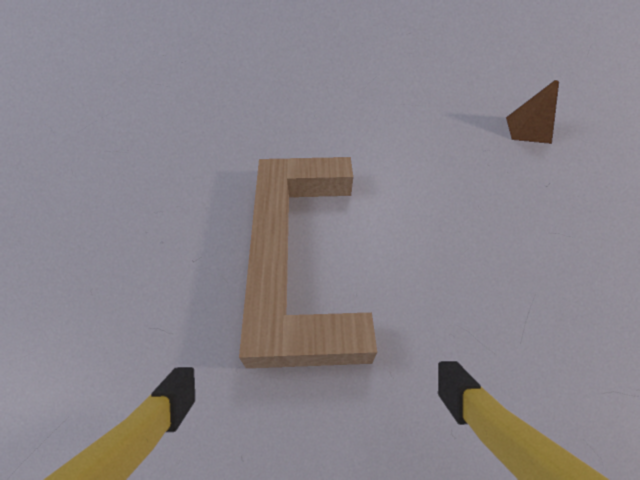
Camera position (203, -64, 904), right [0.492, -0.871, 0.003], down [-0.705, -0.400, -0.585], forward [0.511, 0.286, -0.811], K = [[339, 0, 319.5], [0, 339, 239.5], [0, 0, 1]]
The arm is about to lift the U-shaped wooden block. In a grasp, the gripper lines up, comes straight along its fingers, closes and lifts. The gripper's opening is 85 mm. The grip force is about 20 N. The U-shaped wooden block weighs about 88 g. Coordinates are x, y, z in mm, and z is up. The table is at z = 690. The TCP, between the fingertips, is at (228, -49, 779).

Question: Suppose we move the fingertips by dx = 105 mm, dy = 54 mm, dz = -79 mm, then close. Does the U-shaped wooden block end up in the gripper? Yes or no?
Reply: No

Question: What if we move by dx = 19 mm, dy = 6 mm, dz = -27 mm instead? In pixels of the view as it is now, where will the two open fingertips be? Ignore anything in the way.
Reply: (232, 353) and (421, 349)

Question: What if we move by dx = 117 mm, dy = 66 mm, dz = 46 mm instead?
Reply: (228, 59) and (407, 57)

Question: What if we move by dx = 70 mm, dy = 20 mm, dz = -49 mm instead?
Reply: (275, 277) and (418, 274)

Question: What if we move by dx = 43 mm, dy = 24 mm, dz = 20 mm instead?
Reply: (207, 235) and (425, 232)

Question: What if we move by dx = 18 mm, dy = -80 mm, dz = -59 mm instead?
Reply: (397, 471) and (583, 466)

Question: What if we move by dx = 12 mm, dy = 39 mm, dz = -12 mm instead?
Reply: (151, 318) and (350, 314)
